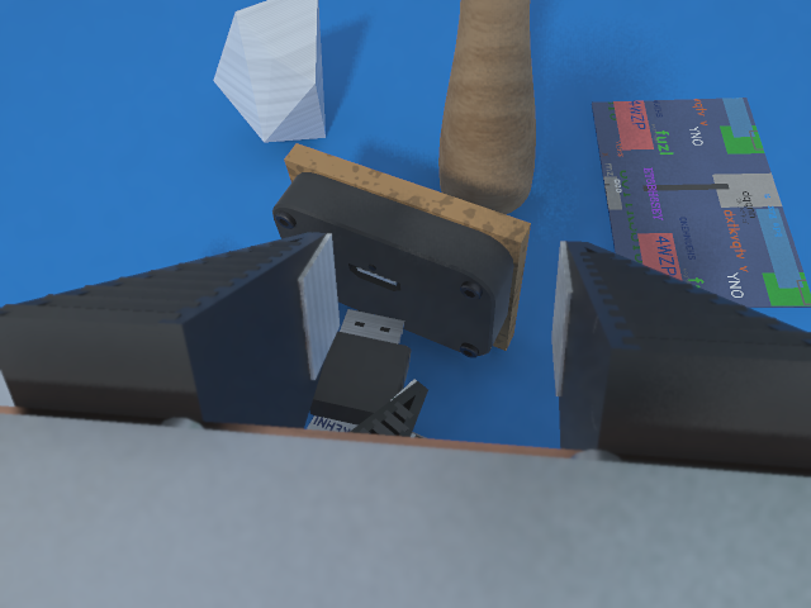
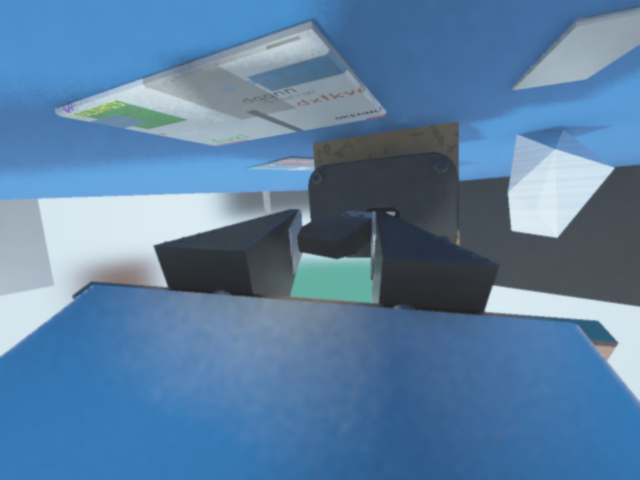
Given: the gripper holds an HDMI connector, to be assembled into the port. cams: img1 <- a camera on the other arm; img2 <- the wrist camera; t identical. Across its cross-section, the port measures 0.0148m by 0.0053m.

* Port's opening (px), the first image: [374, 278]
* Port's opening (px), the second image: [380, 214]
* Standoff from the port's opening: 10.5 mm
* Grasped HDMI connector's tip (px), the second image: [359, 216]
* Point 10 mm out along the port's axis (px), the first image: [355, 310]
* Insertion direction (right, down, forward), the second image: [0.38, -0.15, 0.91]
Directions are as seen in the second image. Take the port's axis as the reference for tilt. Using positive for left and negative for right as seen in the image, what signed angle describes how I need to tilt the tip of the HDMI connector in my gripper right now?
14°
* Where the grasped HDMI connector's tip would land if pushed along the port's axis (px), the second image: [366, 214]
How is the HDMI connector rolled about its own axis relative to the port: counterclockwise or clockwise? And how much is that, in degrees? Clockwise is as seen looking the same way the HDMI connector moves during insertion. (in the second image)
Clockwise, 4°
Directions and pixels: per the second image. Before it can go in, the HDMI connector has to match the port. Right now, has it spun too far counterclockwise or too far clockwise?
clockwise
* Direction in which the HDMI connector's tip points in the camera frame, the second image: [0.58, -0.40, 0.71]
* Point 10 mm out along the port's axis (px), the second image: [375, 216]
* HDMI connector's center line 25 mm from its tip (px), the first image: [349, 401]
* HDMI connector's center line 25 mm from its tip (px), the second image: [322, 243]
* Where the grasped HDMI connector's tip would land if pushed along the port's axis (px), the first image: [395, 287]
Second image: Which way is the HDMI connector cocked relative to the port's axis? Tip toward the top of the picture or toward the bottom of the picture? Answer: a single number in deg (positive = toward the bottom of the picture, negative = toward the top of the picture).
-16
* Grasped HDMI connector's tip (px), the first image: [376, 320]
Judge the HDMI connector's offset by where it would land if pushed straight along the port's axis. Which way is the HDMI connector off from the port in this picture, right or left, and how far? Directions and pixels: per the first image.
Right, 5.5 mm
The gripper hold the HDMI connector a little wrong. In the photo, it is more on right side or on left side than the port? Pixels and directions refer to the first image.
Right side
